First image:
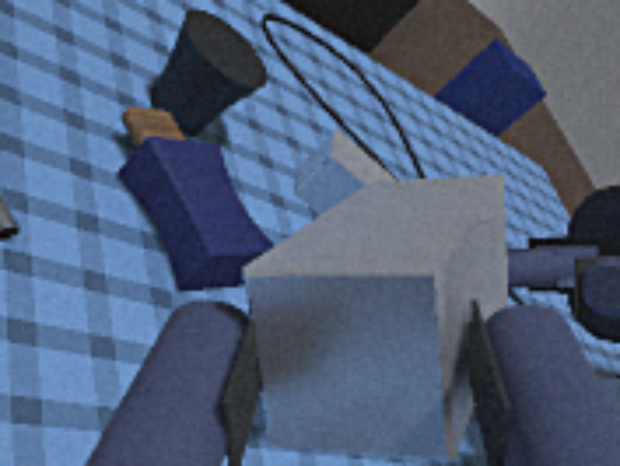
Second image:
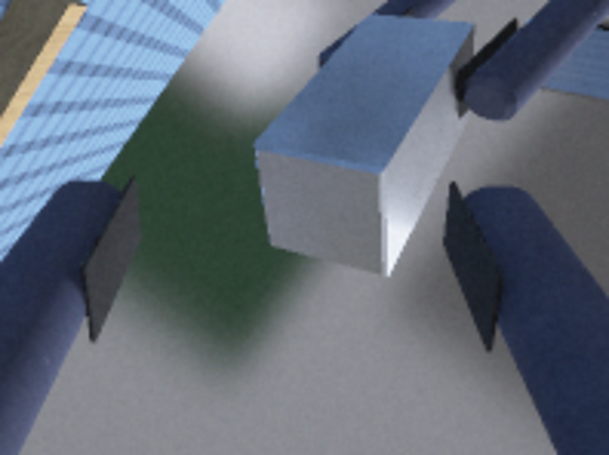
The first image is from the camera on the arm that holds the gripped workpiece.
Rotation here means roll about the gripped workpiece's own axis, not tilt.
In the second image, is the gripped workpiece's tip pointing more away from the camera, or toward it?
Toward

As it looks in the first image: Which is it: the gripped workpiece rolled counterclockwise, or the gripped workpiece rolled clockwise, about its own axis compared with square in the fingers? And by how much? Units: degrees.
6° counterclockwise

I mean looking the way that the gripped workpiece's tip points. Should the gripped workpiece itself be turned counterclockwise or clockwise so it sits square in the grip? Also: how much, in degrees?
6° clockwise

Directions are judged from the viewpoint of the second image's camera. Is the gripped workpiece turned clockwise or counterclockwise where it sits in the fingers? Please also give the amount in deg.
6° clockwise
